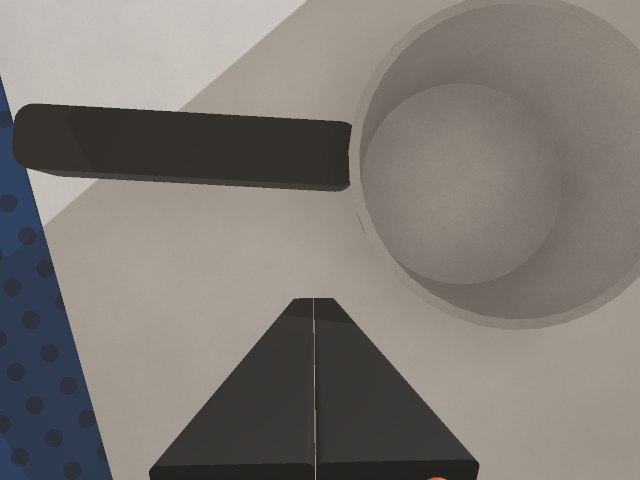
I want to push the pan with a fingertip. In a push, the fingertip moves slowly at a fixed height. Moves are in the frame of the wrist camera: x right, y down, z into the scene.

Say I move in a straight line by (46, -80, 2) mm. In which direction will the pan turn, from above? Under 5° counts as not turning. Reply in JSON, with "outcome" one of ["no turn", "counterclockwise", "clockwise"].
{"outcome": "clockwise"}

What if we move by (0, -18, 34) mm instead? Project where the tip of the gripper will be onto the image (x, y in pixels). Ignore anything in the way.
(315, 248)

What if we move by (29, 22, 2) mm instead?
(397, 366)

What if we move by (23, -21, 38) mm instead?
(366, 241)

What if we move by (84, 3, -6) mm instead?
(572, 316)

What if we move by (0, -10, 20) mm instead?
(313, 267)

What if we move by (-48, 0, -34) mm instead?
(116, 325)
